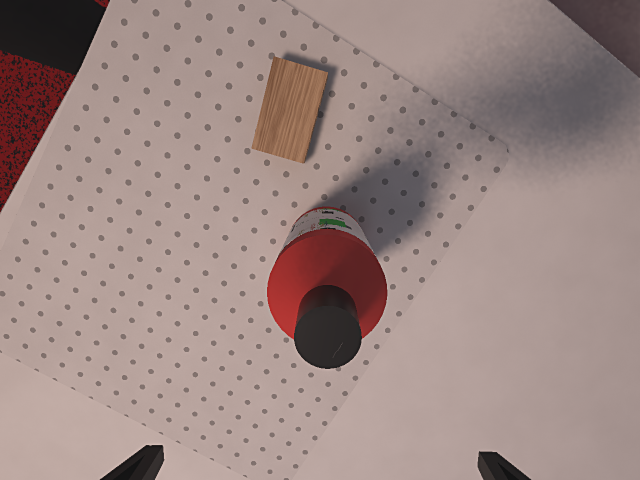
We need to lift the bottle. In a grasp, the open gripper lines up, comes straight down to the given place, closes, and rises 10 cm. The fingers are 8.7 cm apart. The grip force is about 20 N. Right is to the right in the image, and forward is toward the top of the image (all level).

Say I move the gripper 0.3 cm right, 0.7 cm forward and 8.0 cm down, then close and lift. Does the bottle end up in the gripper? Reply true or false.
true

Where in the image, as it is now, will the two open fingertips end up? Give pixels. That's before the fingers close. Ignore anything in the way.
(236, 315) and (421, 318)

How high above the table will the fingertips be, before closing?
15.6 cm
